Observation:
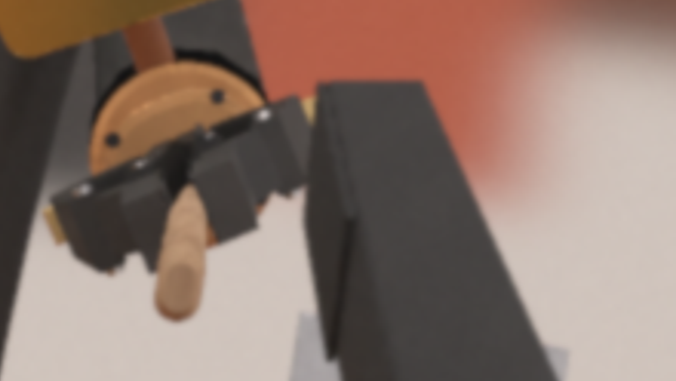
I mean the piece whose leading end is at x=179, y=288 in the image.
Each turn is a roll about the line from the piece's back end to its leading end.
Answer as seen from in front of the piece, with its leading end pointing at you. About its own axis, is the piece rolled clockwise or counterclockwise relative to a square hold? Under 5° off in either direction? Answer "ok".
clockwise
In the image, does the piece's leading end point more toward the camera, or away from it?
toward
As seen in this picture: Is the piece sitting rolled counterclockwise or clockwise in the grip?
clockwise
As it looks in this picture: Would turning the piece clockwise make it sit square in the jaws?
no
